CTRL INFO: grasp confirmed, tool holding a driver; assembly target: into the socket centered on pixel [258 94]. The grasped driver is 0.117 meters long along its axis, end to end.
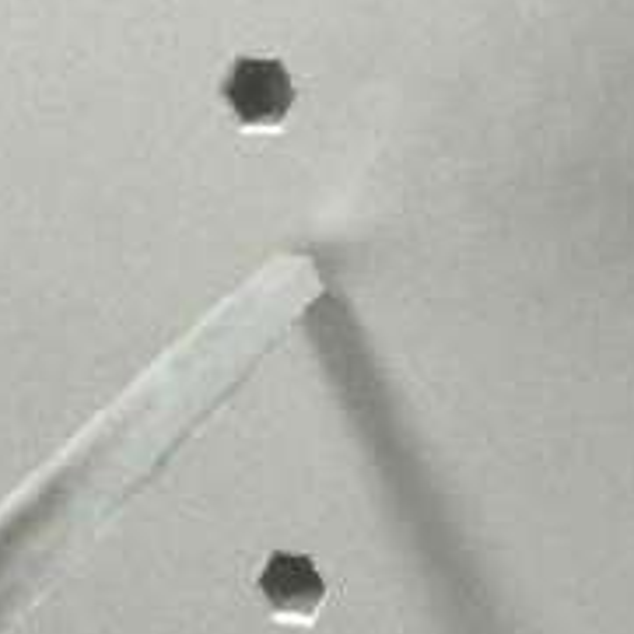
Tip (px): (293, 281)
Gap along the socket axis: 0.3 cm

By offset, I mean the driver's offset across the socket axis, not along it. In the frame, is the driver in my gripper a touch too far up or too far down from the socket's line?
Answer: down
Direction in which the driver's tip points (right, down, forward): [0.36, -0.22, 0.91]

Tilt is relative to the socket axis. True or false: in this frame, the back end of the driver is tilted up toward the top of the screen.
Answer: False

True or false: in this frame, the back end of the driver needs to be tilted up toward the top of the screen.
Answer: True
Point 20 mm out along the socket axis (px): (147, 150)
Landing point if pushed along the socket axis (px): (304, 271)
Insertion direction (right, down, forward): [0.37, -0.17, 0.91]
